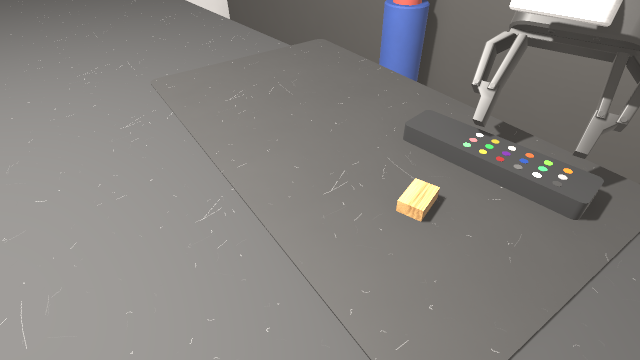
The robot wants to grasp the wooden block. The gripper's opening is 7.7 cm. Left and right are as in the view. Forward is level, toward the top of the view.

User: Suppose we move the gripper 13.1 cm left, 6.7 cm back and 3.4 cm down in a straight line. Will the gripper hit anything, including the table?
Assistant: Yes
